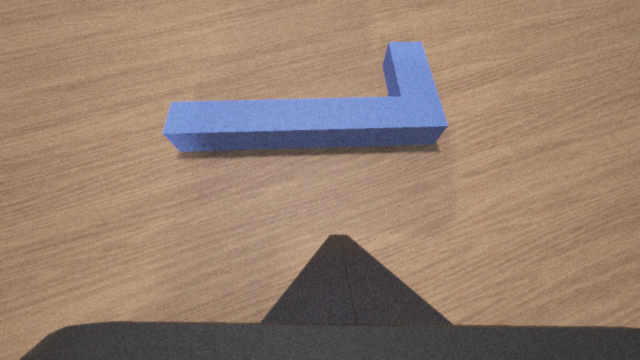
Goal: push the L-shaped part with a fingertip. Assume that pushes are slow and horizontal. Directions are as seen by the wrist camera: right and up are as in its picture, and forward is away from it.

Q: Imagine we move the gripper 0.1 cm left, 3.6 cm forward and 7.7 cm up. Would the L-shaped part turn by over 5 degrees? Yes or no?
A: No

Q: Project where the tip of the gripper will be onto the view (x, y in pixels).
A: (333, 108)

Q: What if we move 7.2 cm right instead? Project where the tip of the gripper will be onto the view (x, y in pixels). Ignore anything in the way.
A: (477, 237)
